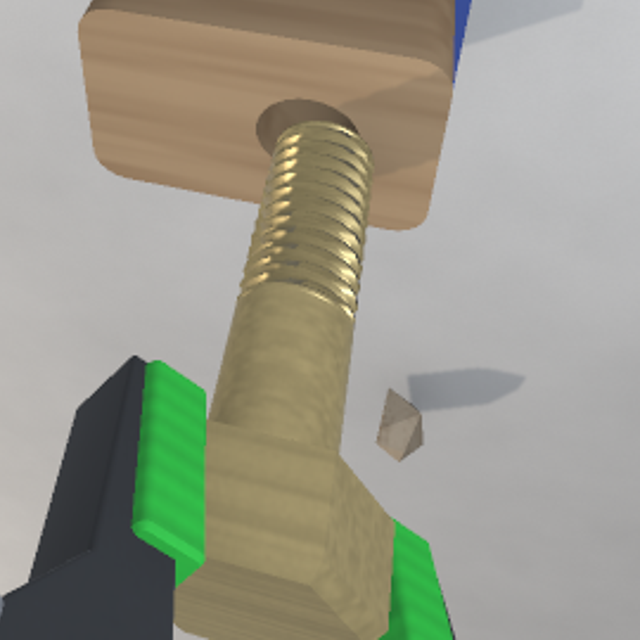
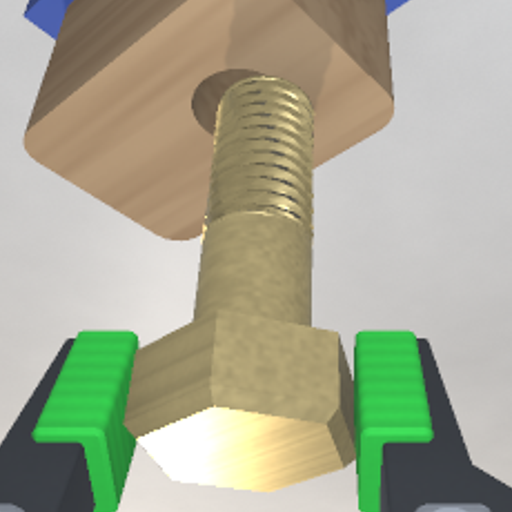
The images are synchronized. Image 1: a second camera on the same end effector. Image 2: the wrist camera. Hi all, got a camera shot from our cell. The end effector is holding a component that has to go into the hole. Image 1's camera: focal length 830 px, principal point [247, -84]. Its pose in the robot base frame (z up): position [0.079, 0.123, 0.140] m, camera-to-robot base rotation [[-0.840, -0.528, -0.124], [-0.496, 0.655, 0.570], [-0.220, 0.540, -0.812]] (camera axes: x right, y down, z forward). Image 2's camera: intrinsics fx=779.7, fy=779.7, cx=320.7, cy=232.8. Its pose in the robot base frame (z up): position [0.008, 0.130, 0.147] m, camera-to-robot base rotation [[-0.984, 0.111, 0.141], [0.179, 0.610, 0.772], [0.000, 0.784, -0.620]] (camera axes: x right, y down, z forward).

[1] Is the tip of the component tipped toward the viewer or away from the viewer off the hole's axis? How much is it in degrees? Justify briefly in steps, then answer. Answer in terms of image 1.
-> If it were straight, the component would be seen about 49° from end-on
It's seen about 49° from end-on
Its tail end leans 49 - 49 = 0°
Answer: 0 deg
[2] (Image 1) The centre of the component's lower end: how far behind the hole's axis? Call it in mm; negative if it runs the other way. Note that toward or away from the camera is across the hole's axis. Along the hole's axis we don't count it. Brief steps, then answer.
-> Image 1: tip at [324, 153], hole at [307, 137]
Image 2: tip at [266, 110], hole at [242, 108]
Let g be the gap along the axis, d the offset away from image 1's camera, and s the offset to the right in image 1
s ≈ 3.0 mm
In image 1 it looks 1.8 mm out along the axis: 0.75 g + 0.66 d - 0.01 s = 1.8
In image 2 it looks 3.9 mm across the axis (right is positive): 0.7 d + 0.72 s = 3.9
Solving: g = 0.3 mm, d = 2.5 mm
Answer: +2.5
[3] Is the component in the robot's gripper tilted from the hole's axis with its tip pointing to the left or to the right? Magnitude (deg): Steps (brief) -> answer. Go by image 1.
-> Tip at [324, 153]
50 mm back along its center line: [259, 510]
If it were straight, that would be at [257, 510]
The difference has a component of 1.1 px to the right
At about 9.41 px/mm, that's 1.1 / 9.41 = 0.1 mm
Its tail end leans asin(0.1 / 50) = 0° that way
Answer: 0 deg
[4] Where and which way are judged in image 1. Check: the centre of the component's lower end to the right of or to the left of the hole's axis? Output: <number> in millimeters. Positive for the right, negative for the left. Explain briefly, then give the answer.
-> Tip at [324, 153], hole at [307, 137]
Gap along the axis ≈ 0.2 mm
Pushed straight in, it lands at [324, 152]
Its miss has a component of 19.7 px to the right
Scale that way ≈ 6.45 px/mm
Offset = 19.7 / 6.45 = 3.1 mm
Answer: +3.1
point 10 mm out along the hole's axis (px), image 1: [296, 189]
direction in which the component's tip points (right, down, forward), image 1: [0.22, -0.54, 0.81]
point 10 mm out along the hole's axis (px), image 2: [238, 152]
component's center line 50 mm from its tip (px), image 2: [248, 385]
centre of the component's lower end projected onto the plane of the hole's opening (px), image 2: [266, 109]
